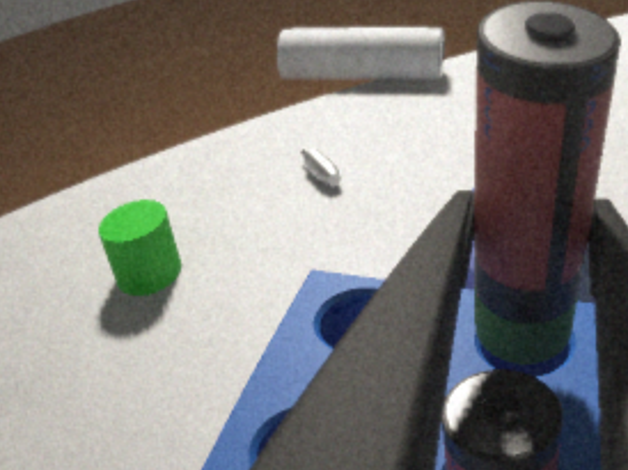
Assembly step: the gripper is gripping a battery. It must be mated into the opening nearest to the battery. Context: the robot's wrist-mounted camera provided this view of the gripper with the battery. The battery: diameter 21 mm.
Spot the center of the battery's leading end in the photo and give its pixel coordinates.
(523, 324)

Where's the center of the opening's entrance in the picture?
(525, 340)

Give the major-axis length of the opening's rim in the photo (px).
90 px

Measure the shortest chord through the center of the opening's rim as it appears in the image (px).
62 px

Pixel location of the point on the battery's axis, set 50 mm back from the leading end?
(539, 139)

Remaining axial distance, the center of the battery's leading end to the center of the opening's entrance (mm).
13 mm

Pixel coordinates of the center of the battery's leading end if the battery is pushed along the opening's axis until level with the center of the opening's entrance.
(521, 367)

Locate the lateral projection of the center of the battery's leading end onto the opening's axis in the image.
(527, 298)

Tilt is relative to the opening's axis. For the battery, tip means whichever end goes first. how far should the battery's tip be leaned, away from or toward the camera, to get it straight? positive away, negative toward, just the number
-10.4°

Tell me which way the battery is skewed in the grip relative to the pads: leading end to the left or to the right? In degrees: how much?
Left, 1.0 degrees

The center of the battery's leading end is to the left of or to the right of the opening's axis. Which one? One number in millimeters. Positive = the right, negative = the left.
-1

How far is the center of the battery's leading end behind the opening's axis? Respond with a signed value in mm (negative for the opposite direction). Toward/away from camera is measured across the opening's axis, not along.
-9
